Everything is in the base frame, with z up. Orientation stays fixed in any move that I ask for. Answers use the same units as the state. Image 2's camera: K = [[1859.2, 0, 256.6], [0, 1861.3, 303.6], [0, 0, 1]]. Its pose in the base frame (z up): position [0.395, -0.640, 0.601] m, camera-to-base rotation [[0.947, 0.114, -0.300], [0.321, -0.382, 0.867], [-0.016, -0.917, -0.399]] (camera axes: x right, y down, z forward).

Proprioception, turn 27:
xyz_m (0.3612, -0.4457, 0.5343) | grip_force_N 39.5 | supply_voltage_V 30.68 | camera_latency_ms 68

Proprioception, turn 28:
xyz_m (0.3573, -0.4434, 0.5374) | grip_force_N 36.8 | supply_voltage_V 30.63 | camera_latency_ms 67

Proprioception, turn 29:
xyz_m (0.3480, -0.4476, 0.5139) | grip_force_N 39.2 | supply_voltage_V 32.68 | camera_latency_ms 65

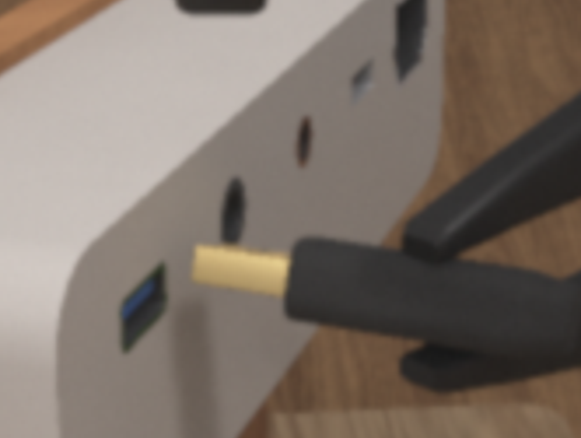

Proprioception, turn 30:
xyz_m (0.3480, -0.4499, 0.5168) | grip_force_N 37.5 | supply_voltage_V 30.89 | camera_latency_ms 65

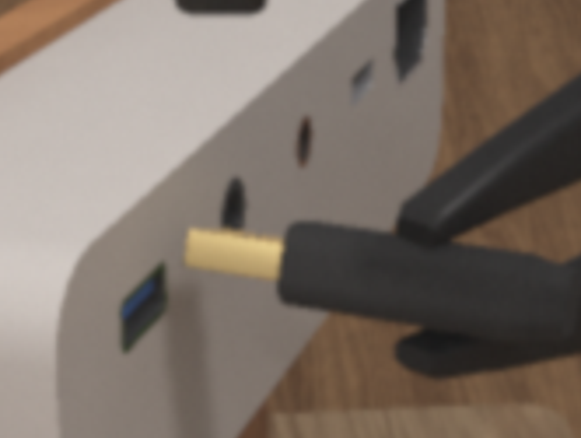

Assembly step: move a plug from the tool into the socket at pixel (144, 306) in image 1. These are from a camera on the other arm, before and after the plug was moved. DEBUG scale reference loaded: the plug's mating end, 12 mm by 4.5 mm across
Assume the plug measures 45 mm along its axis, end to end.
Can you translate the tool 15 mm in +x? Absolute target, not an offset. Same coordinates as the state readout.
(0.3630, -0.4499, 0.5168)
